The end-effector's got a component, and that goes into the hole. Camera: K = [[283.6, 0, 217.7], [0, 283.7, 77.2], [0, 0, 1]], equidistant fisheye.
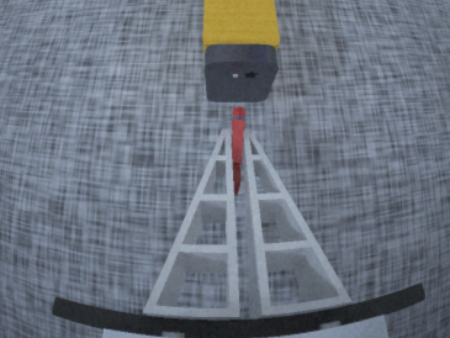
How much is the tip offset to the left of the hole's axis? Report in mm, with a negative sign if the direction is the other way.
5.4
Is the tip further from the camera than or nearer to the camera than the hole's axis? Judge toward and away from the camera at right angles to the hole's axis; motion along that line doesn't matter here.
further
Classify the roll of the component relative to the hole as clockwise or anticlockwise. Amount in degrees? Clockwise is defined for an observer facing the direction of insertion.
Hard to tell from this view: somewhere between 17° clockwise and 28° anticlockwise. A closer look or another angle would help.
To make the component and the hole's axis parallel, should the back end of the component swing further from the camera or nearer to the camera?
nearer
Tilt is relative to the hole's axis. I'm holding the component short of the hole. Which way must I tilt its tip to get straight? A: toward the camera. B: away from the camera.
B
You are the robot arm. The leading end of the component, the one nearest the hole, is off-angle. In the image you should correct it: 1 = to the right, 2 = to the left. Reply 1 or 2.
2
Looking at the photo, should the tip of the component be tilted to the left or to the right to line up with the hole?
To the left.
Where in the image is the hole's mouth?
(250, 75)
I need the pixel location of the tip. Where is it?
(239, 107)
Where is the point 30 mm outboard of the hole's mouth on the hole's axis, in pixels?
(254, 149)
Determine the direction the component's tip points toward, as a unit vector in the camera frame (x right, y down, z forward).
[0.08, -0.92, 0.39]
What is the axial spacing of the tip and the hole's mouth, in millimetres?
9.5
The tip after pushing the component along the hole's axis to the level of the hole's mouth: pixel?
(238, 87)
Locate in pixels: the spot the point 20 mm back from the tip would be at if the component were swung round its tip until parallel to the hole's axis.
(240, 154)
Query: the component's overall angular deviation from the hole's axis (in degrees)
6
